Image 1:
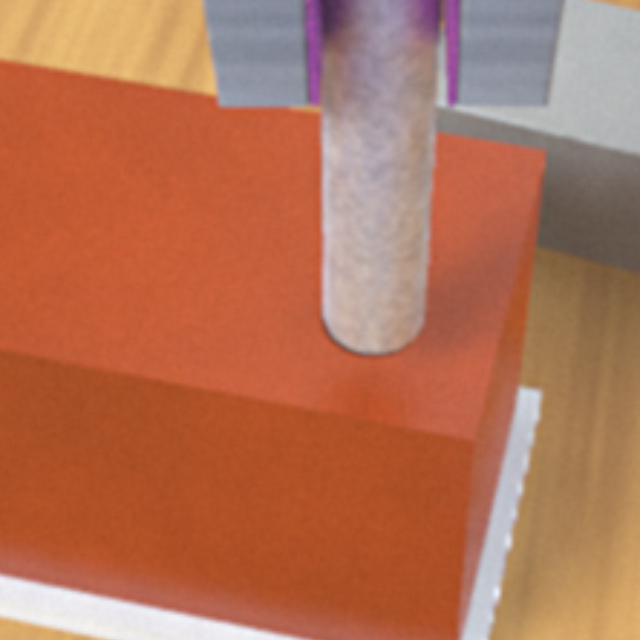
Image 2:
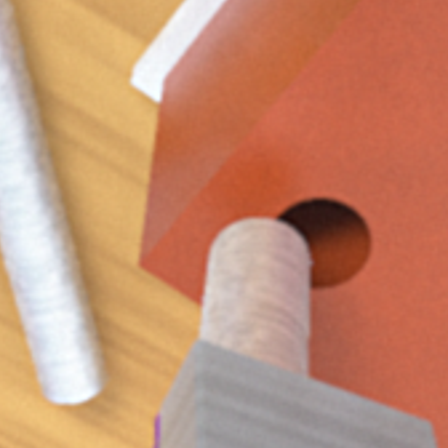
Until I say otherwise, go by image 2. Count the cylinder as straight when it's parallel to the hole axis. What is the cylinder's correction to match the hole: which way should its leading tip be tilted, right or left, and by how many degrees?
Left, 2 degrees

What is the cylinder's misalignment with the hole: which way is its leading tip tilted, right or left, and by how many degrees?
Right, 2 degrees

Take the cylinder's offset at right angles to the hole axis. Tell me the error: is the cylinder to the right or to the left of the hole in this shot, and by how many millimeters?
To the left, 5.2 millimeters

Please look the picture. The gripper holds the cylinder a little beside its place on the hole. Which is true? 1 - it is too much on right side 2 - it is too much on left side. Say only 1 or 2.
2

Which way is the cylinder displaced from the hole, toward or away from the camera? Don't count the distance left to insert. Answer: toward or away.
toward

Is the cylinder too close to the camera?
Yes.
